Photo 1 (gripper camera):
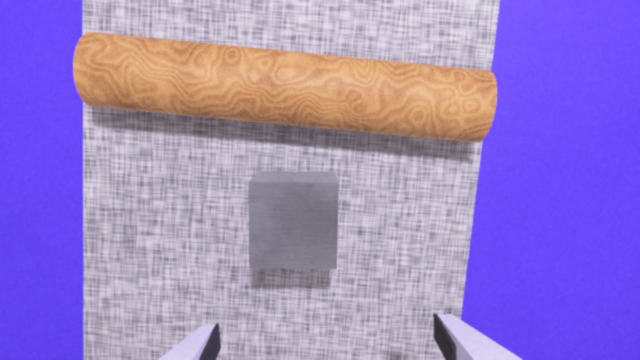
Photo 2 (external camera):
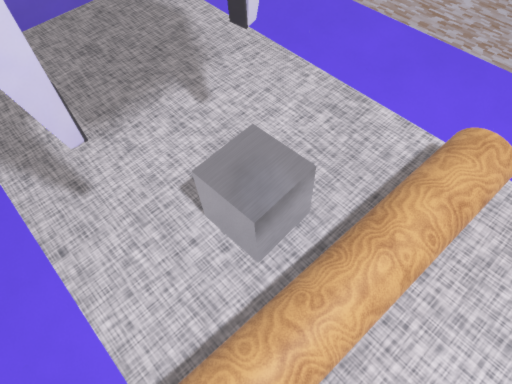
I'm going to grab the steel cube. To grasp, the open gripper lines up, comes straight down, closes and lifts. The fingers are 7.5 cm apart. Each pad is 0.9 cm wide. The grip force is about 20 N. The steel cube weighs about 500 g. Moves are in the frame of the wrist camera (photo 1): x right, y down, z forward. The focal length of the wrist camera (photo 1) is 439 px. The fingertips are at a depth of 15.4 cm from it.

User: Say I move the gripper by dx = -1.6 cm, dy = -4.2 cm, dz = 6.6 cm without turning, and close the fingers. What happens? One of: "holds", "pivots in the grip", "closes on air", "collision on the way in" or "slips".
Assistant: holds

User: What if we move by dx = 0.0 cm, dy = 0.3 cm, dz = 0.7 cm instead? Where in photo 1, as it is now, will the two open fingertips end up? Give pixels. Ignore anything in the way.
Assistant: (224, 338) and (428, 328)

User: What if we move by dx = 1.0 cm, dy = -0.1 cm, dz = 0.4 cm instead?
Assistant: (249, 330) and (457, 320)

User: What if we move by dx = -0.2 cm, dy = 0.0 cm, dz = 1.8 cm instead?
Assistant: (225, 318) and (415, 309)
